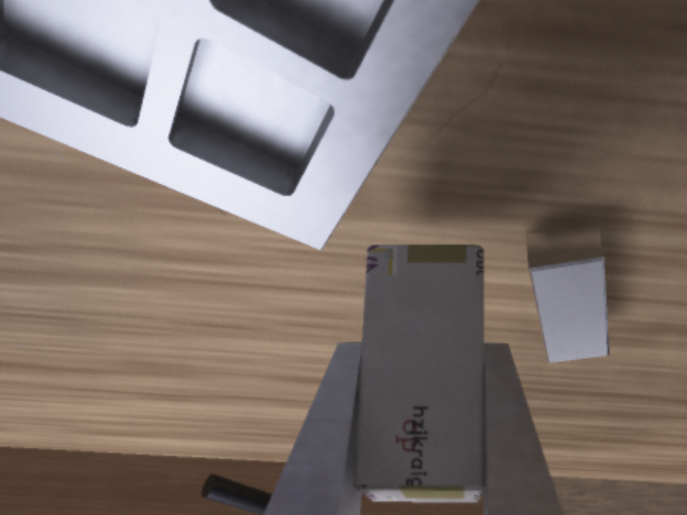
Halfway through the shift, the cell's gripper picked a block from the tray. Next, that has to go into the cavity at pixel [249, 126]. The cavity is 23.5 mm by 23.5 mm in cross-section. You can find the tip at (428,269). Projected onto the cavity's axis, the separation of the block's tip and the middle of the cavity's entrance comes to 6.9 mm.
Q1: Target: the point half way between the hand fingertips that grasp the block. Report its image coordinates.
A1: (424,358)
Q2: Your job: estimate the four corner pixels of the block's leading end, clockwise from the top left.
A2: (370,244), (480,244), (477,290), (383,290)
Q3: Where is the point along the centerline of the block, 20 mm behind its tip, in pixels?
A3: (425,360)
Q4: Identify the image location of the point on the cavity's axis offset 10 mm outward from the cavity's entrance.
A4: (238,162)
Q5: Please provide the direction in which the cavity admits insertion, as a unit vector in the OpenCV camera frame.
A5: [0.01, -0.83, 0.55]
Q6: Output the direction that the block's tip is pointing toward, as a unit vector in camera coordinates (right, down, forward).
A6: [0.01, -0.96, 0.29]
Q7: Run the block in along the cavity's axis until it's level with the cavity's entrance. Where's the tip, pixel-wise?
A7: (429,245)
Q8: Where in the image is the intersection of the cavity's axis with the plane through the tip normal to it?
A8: (241,151)
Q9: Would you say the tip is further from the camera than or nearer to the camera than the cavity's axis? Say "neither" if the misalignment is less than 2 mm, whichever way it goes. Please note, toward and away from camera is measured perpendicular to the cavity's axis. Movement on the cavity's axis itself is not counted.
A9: further
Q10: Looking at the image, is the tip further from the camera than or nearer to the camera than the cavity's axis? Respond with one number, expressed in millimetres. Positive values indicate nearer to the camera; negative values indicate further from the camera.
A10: -19.7
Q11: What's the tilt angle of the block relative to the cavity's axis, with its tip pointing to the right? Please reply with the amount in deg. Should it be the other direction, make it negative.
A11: -4.1
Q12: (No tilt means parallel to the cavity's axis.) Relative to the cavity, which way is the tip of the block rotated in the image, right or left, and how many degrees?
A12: Left, 4.1 degrees
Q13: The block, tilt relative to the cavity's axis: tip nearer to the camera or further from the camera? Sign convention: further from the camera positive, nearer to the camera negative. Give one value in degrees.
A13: -16.5
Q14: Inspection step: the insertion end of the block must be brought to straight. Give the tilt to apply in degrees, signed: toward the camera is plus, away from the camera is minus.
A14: -16.5°
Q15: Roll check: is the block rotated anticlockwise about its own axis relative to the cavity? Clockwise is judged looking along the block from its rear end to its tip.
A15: yes
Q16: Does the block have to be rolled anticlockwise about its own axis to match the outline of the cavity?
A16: no
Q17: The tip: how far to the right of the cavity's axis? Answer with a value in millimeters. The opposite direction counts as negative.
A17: +36.9
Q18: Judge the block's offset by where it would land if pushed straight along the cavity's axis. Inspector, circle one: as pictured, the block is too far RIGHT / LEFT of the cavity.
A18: Right
